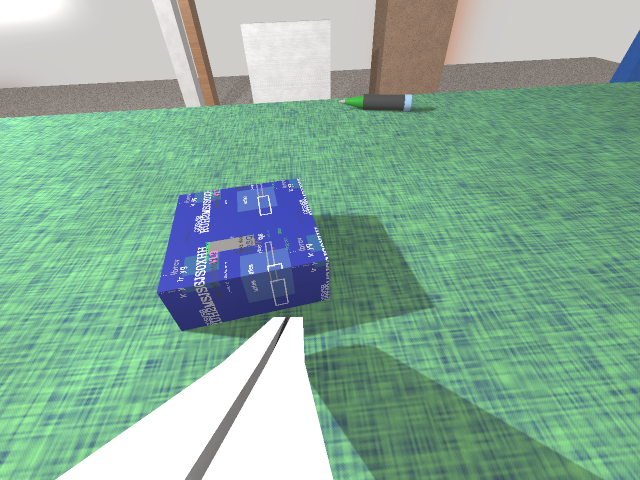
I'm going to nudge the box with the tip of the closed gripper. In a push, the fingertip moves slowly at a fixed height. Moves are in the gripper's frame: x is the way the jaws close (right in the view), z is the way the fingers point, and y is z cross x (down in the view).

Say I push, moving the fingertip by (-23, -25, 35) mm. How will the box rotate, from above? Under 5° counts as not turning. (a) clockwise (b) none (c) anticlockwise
b
